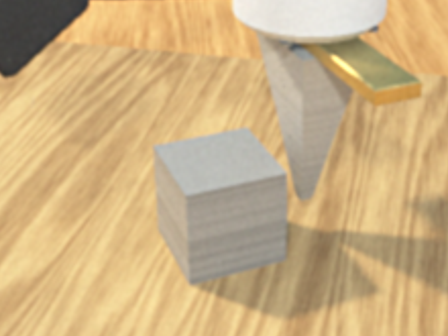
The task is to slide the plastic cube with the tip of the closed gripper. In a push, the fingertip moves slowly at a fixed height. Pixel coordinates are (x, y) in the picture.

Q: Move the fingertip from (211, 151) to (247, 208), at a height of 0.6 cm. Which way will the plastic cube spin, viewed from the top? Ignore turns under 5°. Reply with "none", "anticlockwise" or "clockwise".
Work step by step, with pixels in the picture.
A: In the picture, it goes mostly down.
The center of mass is at (219, 203). Projected to the push's height, it's at (220, 232).
The push's line passes right of the center of mass.
Pushing down, right of the center of mass, turns it clockwise.
Answer: clockwise
